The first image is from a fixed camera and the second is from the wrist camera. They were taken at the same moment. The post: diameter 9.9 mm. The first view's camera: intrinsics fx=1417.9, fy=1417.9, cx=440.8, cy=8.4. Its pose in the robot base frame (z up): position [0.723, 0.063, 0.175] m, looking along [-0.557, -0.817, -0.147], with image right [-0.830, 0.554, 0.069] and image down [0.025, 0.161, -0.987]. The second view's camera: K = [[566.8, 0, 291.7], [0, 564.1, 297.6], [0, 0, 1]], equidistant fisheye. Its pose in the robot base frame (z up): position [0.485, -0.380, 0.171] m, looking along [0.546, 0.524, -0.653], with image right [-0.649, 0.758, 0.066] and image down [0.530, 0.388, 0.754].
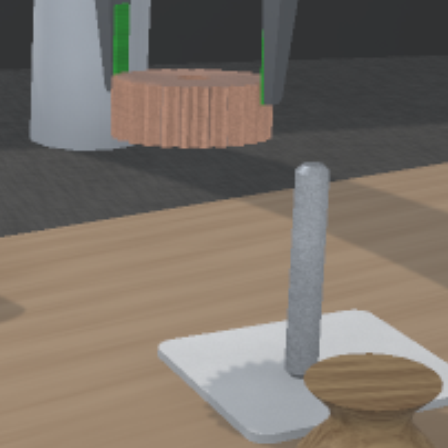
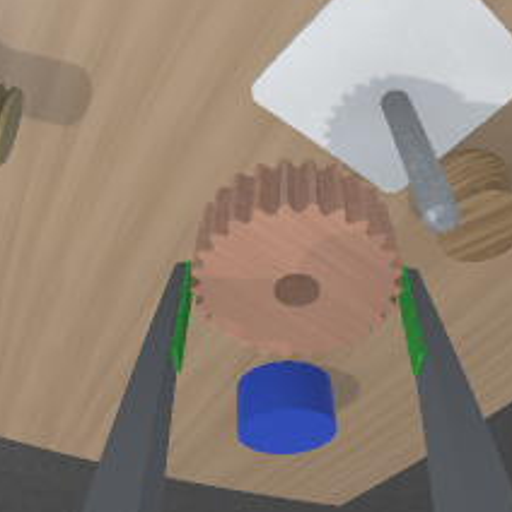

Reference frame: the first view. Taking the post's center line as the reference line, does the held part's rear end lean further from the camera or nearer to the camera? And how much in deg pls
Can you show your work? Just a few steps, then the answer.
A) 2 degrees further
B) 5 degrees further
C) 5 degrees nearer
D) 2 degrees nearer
If it were straight, the held part would be seen about 76° from end-on
It's seen about 81° from end-on
Its rear end leans 81 - 76 = 5° further from the camera, so its leading end points nearer to the camera
=> B
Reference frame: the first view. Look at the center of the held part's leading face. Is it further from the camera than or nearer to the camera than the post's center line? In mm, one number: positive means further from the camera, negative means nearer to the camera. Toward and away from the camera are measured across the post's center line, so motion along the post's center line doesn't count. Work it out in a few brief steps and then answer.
The first view: leading end at (192, 135), post at (313, 164)
The second view: leading end at (295, 241), post at (444, 223)
Let g be the gap along the axis, d the offset away from the first view's camera, and s the offset to the right in the first view
s ≈ -35.5 mm
In the first view it looks 6.8 mm out along the axis: 0.97 g + 0.26 d + 0.01 s = 6.8
In the second view it looks -8.6 mm out along the axis: 0.71 g - 0.7 d + 0.04 s = -8.6
Solving: g = 3.6 mm, d = 13.9 mm
=> 13.9
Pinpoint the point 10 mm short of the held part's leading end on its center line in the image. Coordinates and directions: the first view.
(192, 101)
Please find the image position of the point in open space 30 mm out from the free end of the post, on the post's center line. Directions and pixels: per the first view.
(318, 62)
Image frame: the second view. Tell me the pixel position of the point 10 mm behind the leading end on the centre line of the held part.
(296, 268)
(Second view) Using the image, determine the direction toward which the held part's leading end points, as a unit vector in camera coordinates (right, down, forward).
[-0.01, -0.71, 0.71]
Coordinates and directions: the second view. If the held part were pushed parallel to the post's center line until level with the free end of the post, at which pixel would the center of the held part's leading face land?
(294, 230)
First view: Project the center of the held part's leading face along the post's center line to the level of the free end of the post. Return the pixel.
(191, 147)
